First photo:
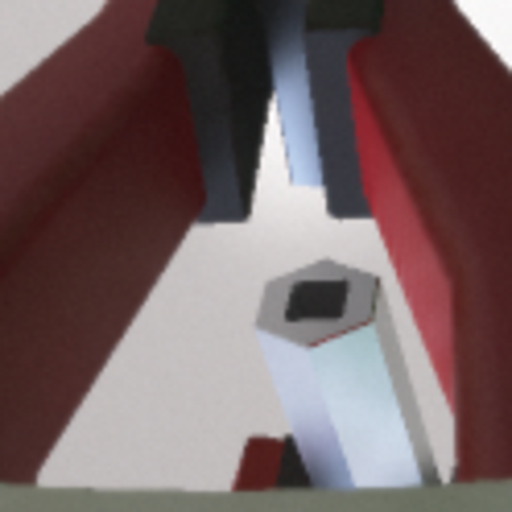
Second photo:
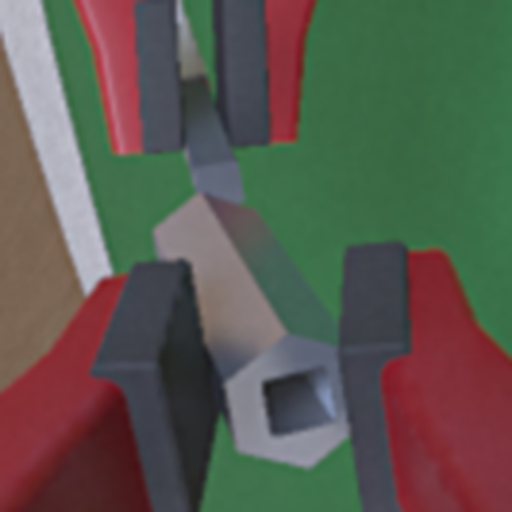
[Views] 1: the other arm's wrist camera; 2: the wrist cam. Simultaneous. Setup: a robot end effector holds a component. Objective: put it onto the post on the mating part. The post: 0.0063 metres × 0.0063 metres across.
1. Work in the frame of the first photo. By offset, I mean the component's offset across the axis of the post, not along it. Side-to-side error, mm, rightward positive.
-3.6 mm

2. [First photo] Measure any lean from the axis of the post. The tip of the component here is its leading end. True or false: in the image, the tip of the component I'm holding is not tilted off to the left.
False

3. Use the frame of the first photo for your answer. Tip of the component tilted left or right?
Left

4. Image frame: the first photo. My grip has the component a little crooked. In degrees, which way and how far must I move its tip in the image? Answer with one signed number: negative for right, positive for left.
-4.5°

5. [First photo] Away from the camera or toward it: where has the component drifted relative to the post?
Away from it

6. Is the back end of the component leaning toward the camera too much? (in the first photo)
Yes

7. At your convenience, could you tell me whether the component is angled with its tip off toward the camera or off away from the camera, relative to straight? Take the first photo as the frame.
Away
